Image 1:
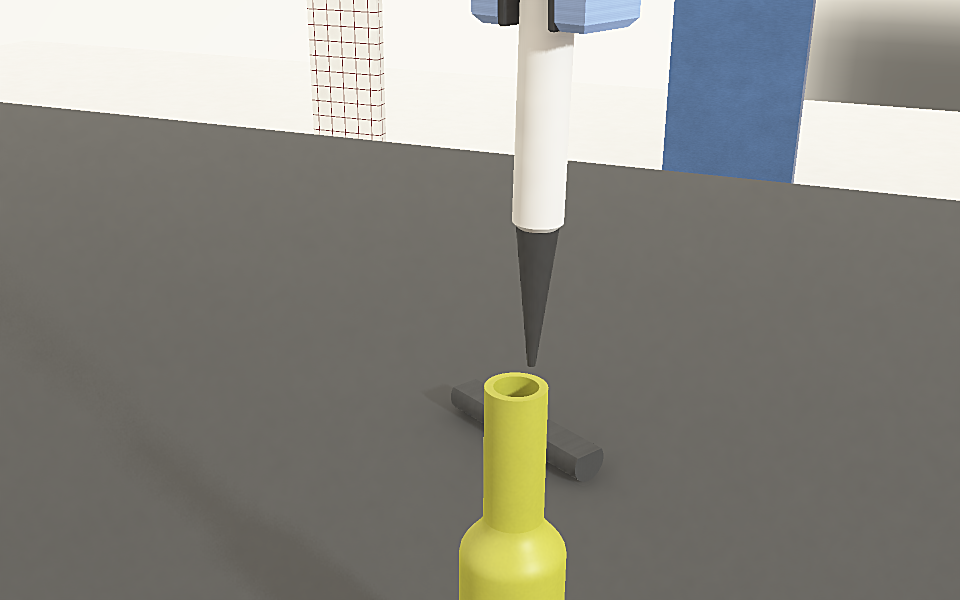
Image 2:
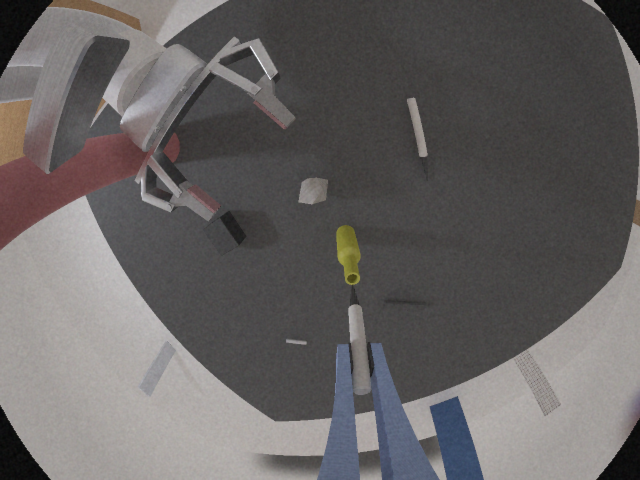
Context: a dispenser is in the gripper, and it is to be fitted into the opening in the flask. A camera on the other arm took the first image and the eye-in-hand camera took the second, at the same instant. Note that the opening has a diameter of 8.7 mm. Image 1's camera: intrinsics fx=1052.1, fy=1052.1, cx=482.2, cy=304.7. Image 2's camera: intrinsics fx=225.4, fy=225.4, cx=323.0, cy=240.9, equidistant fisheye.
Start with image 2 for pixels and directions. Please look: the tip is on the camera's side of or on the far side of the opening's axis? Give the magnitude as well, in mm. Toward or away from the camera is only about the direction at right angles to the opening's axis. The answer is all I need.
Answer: 4.2 mm to the far side

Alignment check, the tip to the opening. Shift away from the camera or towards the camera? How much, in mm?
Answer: 4.2 mm towards

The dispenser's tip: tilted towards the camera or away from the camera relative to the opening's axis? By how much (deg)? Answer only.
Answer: 0°

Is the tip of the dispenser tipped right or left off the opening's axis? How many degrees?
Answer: 1° right

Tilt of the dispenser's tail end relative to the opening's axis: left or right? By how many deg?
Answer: 1° left
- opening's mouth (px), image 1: (516, 386)
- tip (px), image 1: (531, 365)
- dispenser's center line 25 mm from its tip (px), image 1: (537, 240)
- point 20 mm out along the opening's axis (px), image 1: (518, 287)
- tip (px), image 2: (352, 285)
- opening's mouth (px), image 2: (352, 278)
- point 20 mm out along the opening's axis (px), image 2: (354, 294)
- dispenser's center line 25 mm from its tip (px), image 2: (354, 305)
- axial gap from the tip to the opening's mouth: 3.0 mm
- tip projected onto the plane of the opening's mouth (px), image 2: (352, 283)
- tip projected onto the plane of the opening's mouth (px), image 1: (530, 379)

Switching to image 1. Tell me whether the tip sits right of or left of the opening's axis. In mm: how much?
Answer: 2.8 mm right

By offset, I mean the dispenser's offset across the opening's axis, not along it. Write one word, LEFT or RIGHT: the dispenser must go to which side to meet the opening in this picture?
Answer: LEFT
